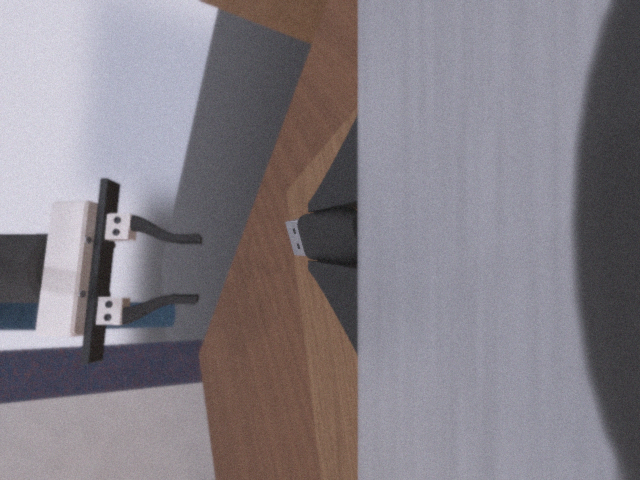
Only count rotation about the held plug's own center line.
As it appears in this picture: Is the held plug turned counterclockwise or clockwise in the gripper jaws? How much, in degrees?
Counterclockwise, 17 degrees
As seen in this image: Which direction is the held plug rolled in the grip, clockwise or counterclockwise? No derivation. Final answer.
Counterclockwise
